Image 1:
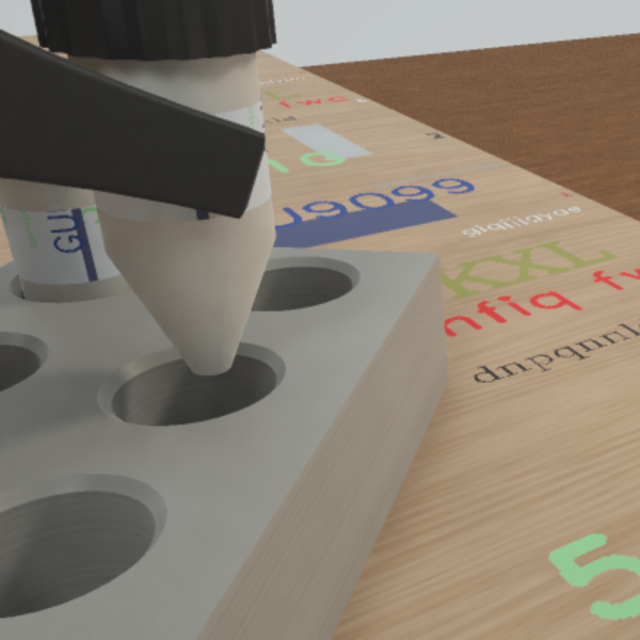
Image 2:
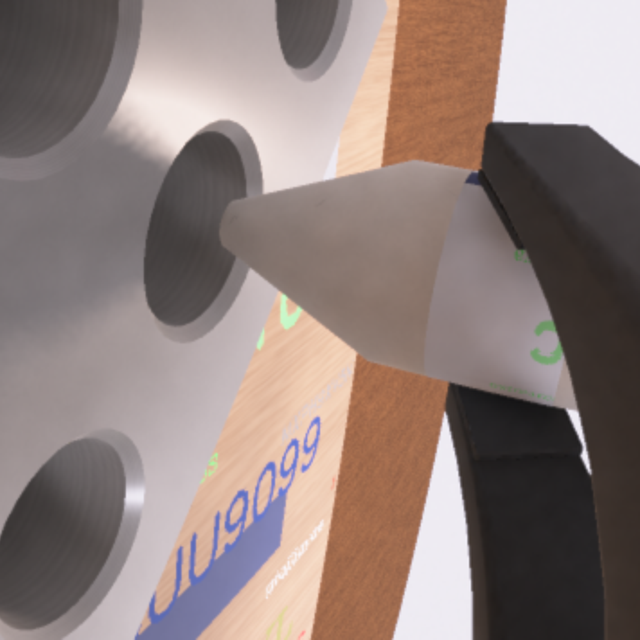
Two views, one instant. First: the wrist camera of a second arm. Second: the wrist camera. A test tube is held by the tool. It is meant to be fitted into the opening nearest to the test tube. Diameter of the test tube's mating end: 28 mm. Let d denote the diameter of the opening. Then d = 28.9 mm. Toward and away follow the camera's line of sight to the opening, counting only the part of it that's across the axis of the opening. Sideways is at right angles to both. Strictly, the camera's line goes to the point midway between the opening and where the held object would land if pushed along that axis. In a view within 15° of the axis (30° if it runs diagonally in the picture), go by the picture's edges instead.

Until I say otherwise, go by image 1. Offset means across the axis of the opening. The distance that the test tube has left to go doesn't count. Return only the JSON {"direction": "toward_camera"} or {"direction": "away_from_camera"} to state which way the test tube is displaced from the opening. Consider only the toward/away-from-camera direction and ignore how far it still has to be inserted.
{"direction": "away_from_camera"}
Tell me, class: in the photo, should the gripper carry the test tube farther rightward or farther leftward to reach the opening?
It should carry it farther leftward.
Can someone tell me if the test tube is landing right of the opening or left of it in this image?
It's landing right of it.
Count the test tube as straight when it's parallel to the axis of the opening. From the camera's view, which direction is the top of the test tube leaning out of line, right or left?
Right
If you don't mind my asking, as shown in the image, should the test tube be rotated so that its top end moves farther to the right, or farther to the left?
Its top end should move 2° farther to the left.
